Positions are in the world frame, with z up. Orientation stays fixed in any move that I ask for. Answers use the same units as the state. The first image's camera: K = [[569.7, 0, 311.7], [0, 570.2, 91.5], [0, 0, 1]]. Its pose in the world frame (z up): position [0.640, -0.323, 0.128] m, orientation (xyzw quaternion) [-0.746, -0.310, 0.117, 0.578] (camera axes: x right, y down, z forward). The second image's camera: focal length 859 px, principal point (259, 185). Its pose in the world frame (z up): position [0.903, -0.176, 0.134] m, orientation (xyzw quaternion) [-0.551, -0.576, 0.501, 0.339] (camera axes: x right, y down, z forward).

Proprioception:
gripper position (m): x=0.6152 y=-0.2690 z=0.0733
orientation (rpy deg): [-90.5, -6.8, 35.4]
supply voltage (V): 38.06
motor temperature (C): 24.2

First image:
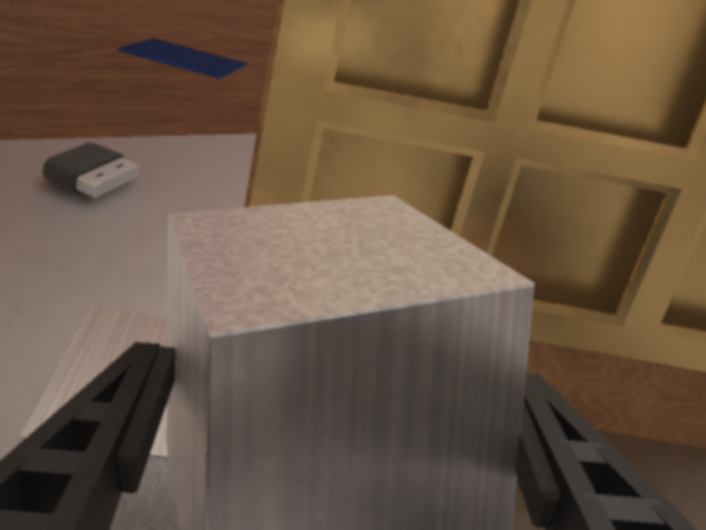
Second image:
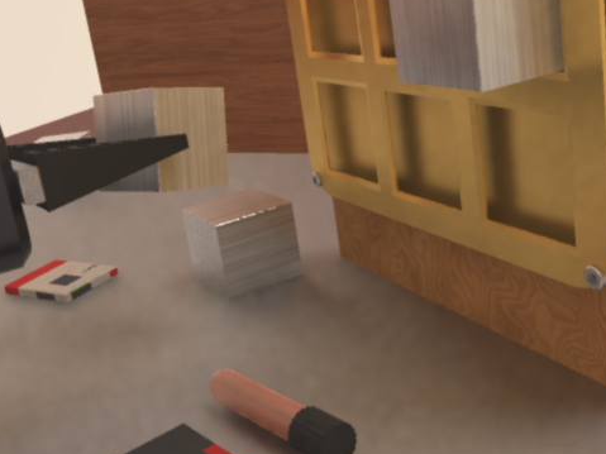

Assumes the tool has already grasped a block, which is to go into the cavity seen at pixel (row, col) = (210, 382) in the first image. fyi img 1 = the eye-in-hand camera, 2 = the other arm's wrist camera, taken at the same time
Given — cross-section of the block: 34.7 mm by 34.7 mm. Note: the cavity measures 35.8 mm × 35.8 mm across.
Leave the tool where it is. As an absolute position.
x=0.6152 y=-0.2690 z=0.0733
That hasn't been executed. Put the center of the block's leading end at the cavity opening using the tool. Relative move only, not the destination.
x=-0.0125 y=0.0542 z=-0.0074
